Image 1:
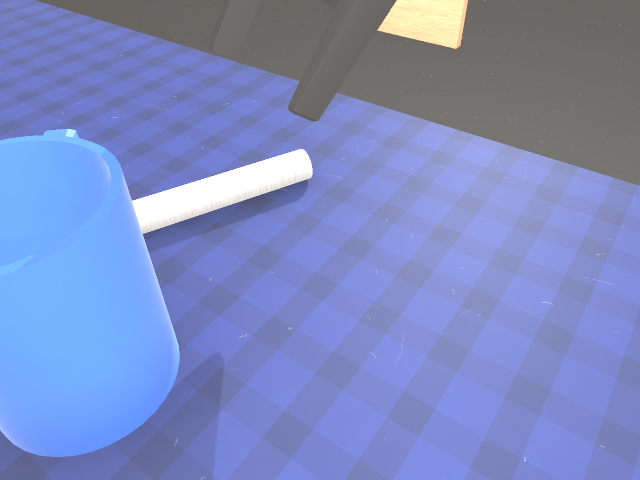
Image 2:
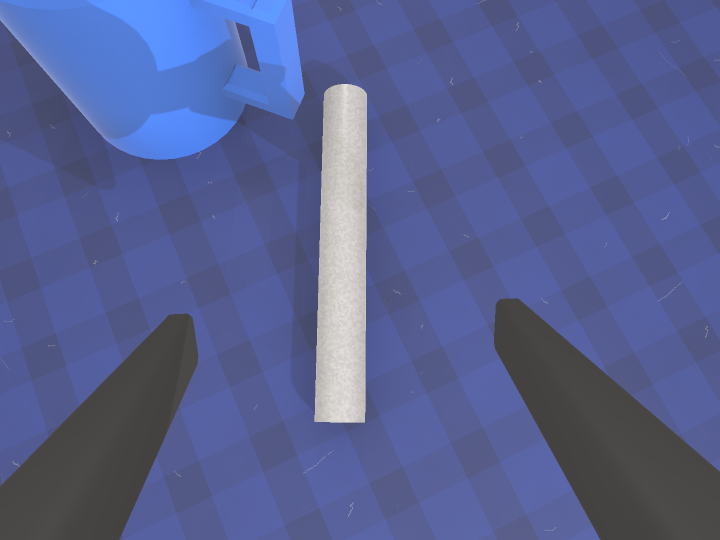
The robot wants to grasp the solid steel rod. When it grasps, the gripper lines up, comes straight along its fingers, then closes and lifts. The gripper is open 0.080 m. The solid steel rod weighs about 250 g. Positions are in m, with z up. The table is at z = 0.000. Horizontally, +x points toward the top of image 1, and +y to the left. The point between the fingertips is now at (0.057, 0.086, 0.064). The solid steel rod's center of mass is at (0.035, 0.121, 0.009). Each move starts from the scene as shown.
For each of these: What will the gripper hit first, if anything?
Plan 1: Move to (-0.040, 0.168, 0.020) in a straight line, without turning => The mug
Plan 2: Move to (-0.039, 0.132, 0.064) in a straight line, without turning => The mug
